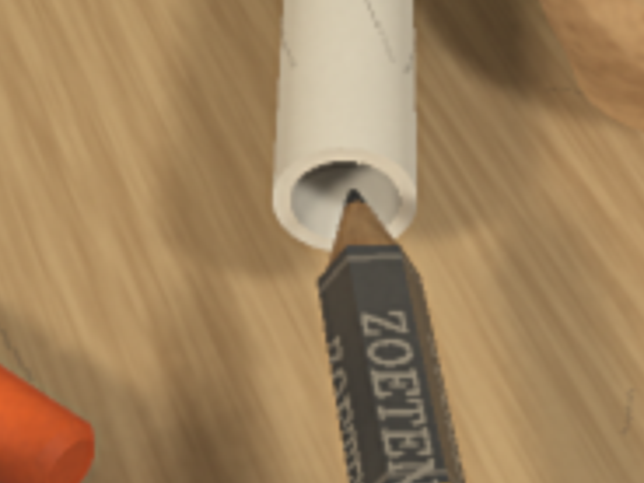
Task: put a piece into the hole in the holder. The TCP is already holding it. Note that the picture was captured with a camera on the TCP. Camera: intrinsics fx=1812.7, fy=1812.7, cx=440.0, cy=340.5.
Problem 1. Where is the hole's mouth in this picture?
(345, 201)
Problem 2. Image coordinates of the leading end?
(353, 192)
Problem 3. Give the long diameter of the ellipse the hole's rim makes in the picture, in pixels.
111 px
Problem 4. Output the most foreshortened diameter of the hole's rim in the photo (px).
79 px
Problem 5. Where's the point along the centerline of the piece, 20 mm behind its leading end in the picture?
(389, 387)
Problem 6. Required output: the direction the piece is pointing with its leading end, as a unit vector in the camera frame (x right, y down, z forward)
[-0.16, -0.73, 0.67]
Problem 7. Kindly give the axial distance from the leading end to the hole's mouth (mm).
4.5 mm
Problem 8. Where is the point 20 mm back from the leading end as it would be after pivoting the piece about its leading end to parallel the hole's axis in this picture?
(350, 393)
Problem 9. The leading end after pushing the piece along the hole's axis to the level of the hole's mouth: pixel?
(353, 152)
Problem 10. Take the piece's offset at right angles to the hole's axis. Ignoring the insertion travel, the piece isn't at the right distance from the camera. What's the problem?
It's too close to the camera.
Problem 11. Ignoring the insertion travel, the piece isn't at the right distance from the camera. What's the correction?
Move it farther from the camera.
